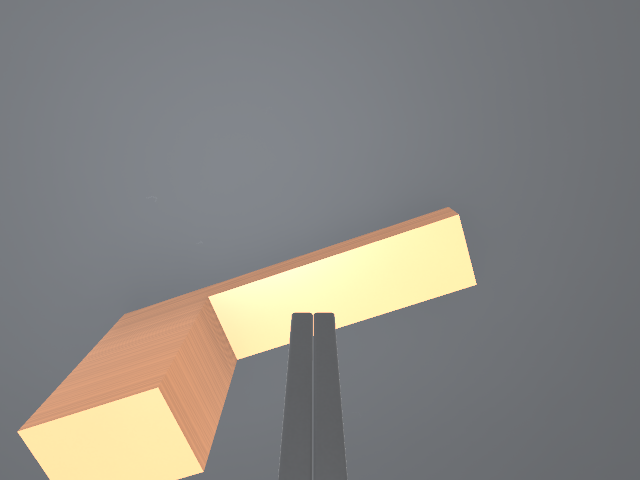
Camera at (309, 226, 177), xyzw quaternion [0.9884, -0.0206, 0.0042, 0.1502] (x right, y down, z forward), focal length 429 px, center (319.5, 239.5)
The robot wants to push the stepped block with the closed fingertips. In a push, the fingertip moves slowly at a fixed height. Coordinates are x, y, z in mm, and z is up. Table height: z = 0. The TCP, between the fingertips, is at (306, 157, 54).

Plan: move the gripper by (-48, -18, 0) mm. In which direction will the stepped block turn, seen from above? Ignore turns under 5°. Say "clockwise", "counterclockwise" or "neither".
neither
